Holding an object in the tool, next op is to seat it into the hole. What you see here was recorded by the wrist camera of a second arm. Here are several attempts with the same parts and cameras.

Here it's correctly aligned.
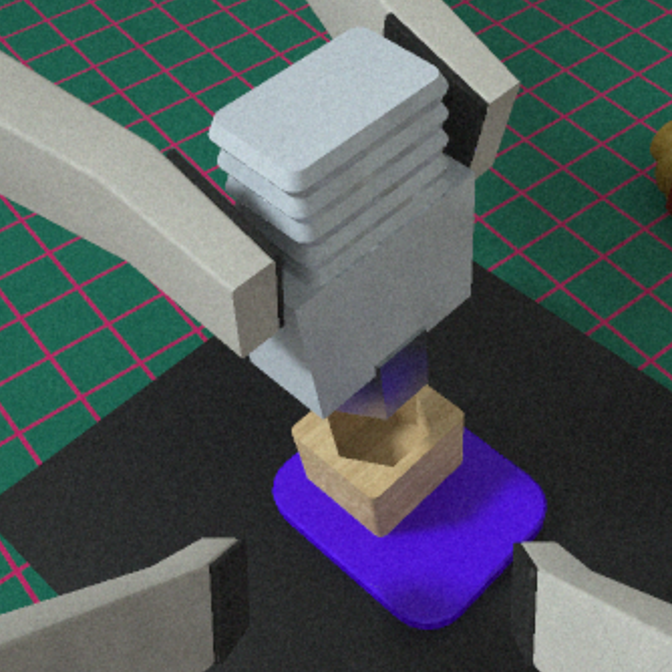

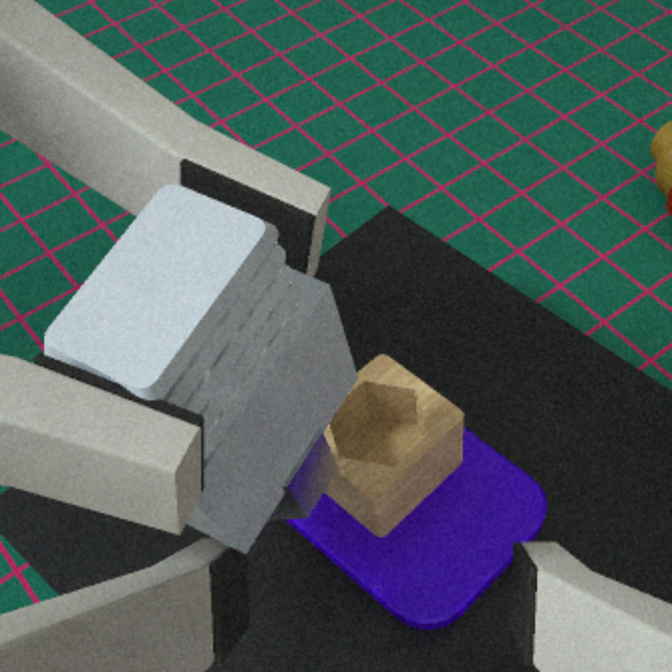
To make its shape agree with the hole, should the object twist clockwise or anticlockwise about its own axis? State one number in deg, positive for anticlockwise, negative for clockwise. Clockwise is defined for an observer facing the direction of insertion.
-14
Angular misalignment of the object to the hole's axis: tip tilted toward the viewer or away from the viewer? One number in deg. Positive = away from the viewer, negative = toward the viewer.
6
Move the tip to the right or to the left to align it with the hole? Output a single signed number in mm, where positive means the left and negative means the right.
-26.6

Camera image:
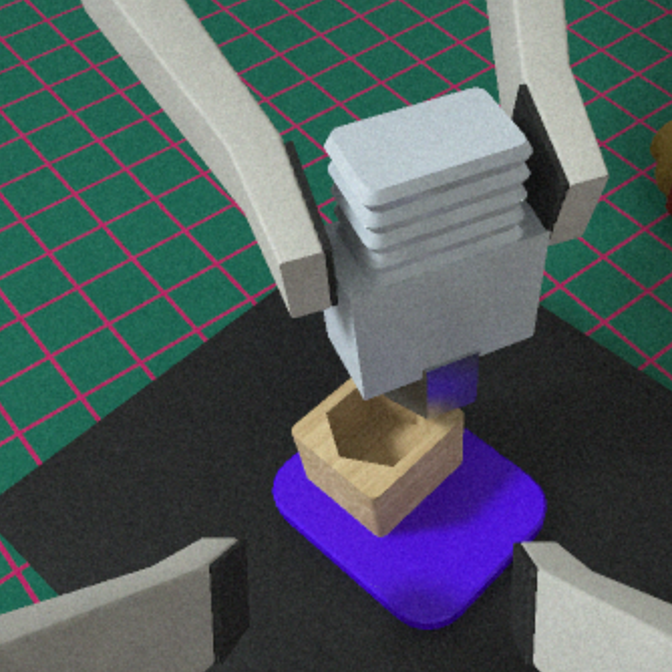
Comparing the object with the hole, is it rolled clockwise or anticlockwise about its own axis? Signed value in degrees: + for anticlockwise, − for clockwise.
-21
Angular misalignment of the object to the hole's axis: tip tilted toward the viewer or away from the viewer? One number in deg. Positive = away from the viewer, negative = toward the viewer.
-2
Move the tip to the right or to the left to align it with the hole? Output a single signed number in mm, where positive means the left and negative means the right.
15.1

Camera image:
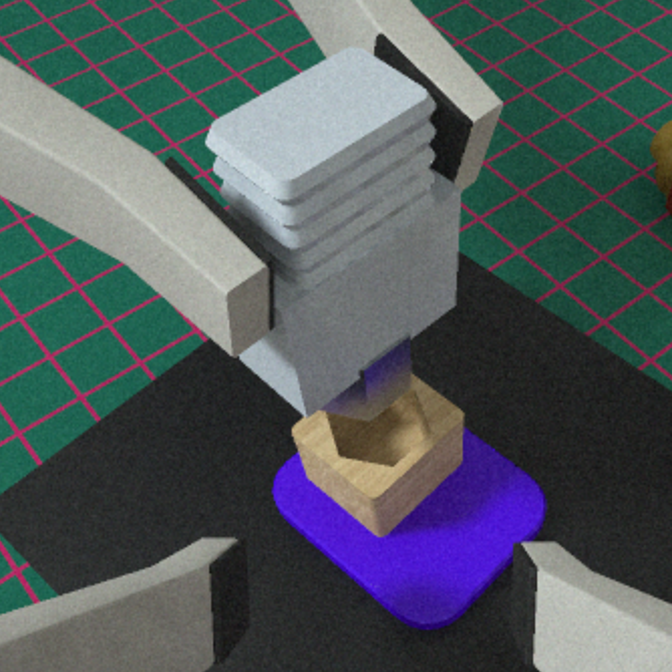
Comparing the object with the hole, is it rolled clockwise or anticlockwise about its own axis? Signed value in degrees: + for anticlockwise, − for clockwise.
-2
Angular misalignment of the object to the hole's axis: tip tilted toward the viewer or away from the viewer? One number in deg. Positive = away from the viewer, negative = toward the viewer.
0
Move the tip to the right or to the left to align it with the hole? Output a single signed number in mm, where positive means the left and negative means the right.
-3.5

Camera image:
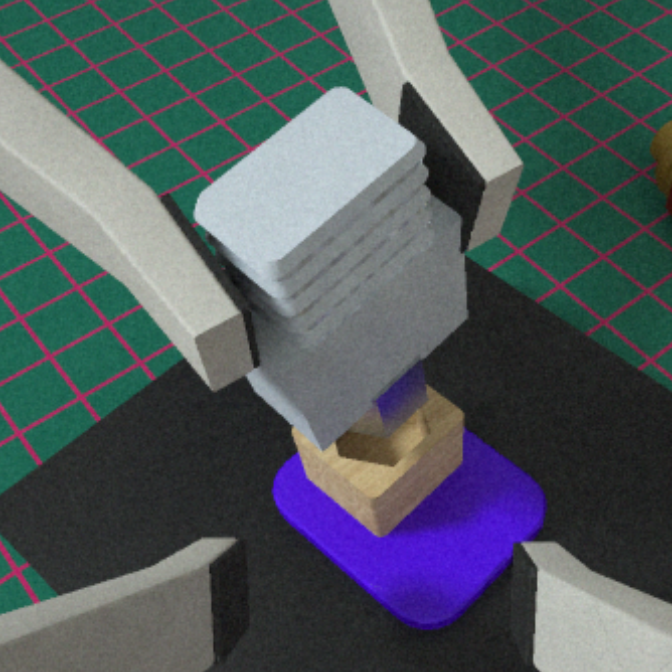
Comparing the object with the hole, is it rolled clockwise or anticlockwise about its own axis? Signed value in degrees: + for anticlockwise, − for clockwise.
-2
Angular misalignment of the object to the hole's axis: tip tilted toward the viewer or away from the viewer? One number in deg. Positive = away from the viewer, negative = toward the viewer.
6
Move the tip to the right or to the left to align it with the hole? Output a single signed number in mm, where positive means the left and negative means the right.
0.1

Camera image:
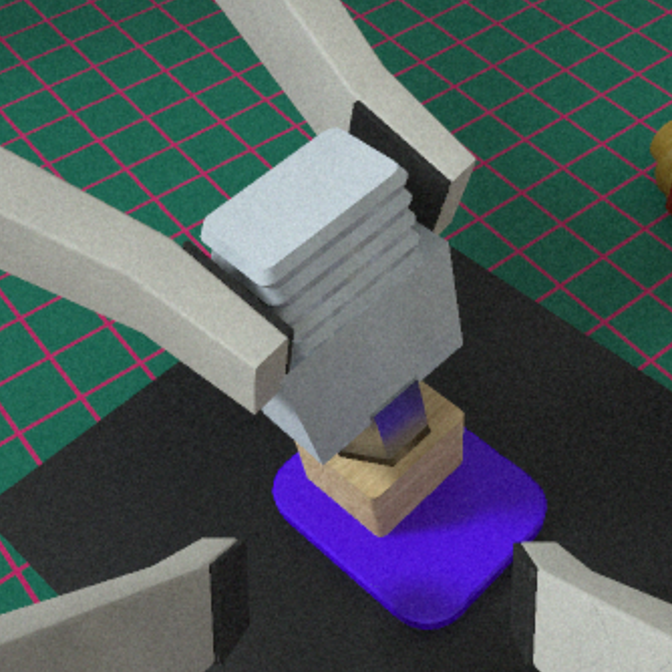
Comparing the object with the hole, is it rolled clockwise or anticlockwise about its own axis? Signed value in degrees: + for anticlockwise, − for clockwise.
-3
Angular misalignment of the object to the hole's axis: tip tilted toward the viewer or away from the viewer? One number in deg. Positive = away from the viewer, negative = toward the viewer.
-1
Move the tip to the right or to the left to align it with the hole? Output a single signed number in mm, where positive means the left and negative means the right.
0.1

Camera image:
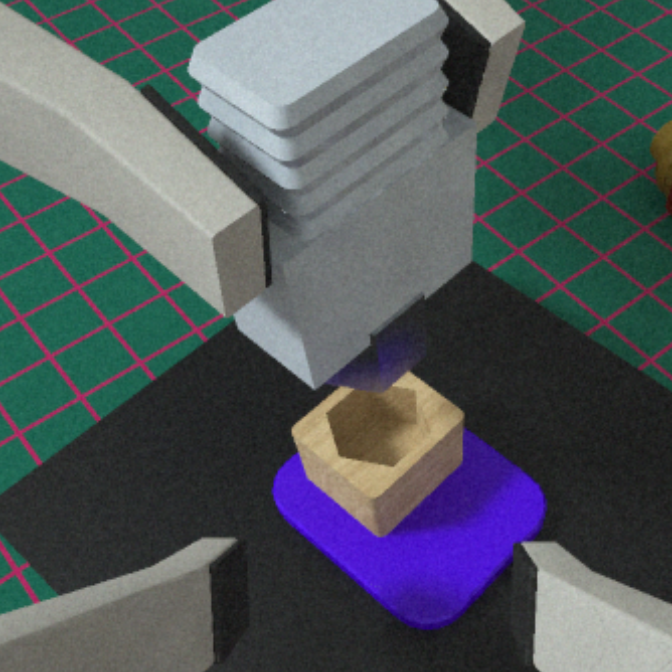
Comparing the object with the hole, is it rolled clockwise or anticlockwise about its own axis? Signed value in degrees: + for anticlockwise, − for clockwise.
0
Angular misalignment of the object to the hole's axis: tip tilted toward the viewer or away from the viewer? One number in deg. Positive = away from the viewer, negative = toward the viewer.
0
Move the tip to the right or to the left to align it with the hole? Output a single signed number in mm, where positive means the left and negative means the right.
-0.2

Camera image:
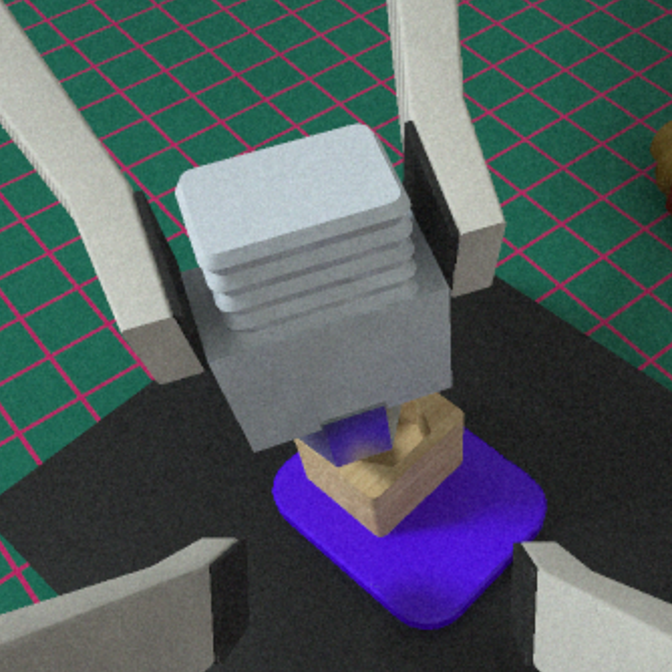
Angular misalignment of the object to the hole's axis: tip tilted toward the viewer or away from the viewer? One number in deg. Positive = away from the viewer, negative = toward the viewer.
2
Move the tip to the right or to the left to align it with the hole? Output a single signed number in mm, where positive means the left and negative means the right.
-7.0
